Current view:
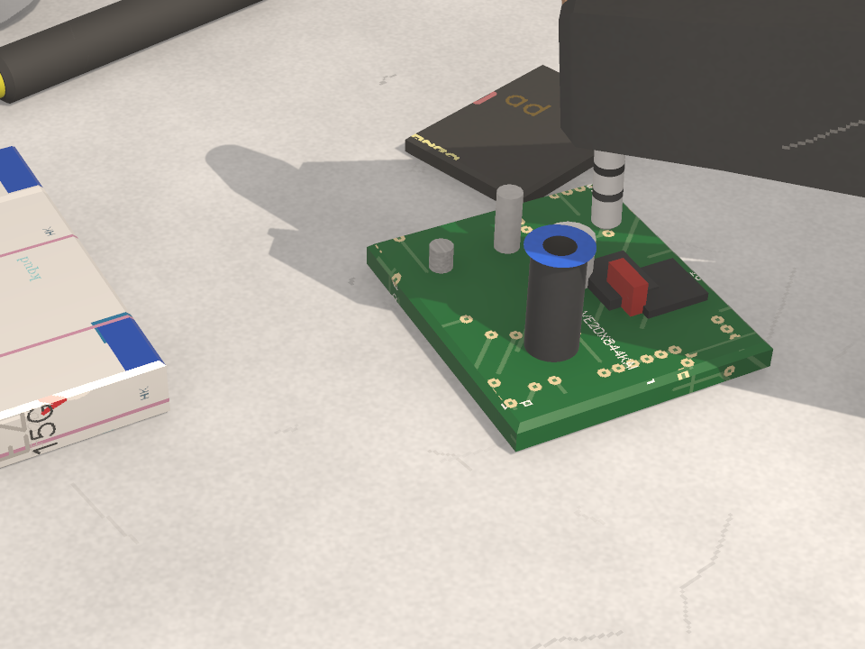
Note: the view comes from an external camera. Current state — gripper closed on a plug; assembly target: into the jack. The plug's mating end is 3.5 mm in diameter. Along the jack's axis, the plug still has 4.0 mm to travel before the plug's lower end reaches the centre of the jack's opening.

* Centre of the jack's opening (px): [560, 245]
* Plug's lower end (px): [606, 223]
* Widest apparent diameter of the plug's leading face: 21 px
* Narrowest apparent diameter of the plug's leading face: 12 px
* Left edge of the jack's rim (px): [542, 244]
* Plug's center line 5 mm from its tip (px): [607, 187]
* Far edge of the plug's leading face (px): [606, 217]
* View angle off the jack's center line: 54 degrees
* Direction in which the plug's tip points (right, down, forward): [0.02, 0.77, 0.63]
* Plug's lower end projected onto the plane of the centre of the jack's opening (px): [603, 251]

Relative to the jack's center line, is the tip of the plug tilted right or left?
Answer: Right

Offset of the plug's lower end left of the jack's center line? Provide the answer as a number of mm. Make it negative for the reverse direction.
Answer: -5.1

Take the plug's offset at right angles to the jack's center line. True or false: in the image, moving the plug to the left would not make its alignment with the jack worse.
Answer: True
